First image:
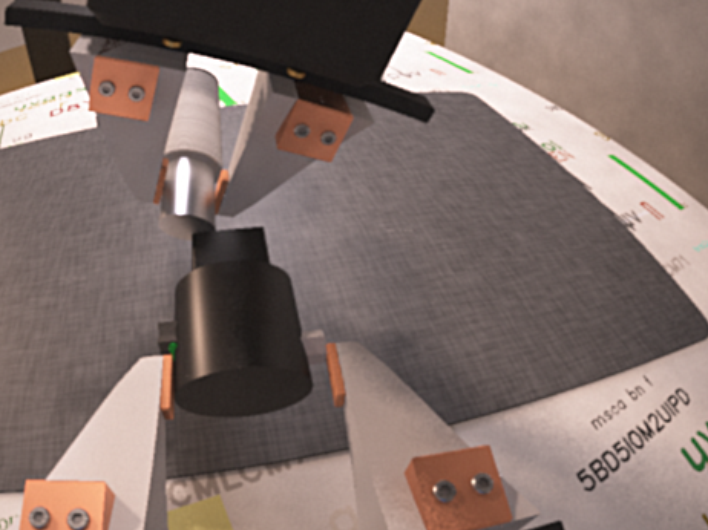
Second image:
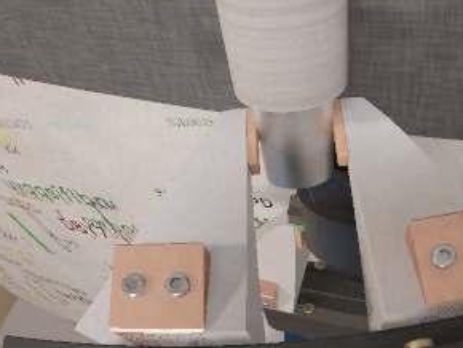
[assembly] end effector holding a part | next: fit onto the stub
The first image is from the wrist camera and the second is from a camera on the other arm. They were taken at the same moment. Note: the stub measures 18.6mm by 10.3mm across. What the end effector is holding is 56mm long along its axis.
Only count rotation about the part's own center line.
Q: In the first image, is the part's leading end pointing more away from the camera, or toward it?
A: away
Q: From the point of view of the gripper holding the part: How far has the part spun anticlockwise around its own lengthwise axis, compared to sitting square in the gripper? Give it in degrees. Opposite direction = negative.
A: 0
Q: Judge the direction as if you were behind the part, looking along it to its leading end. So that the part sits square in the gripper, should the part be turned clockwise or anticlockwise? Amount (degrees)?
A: 0 degrees
